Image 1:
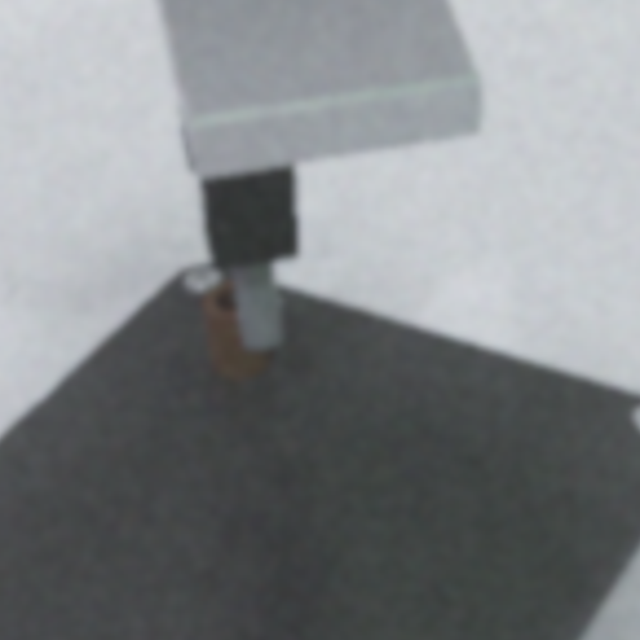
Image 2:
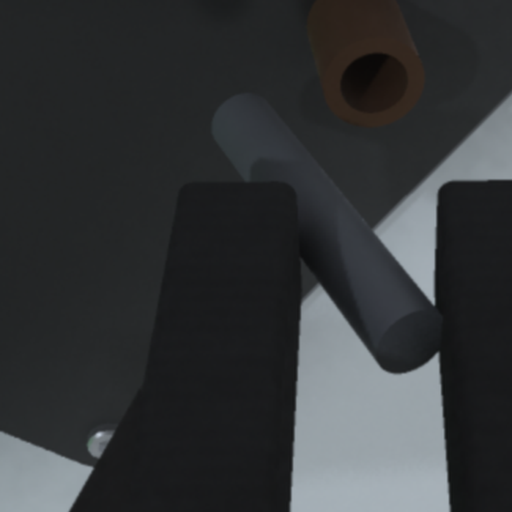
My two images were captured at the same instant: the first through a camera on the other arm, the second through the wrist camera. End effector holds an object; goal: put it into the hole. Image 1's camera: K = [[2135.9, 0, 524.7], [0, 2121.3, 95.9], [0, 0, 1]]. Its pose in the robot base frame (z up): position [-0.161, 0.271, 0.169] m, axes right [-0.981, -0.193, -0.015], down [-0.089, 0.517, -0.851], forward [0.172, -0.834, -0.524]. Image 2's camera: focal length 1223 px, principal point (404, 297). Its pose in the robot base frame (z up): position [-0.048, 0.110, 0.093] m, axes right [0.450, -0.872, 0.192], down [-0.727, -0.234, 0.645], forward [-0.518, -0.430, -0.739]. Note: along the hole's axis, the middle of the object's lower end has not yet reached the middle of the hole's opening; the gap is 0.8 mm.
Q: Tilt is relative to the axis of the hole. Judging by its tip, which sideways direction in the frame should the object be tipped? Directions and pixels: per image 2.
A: Right
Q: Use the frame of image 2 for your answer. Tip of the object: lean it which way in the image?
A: Right
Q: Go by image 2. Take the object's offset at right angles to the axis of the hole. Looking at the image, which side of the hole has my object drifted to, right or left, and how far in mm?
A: Left, 10.3 mm
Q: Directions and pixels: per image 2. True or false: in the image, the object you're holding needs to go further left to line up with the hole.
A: False
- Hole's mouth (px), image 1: (235, 298)
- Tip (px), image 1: (263, 340)
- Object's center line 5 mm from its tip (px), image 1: (258, 300)
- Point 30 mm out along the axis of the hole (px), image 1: (212, 86)
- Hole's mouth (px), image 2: (374, 83)
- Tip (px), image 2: (242, 122)
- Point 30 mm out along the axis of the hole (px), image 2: (465, 354)
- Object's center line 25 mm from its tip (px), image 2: (396, 322)
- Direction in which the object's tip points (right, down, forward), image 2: [-0.46, -0.58, 0.67]
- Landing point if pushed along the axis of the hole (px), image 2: (241, 116)
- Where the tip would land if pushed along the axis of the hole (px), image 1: (264, 346)
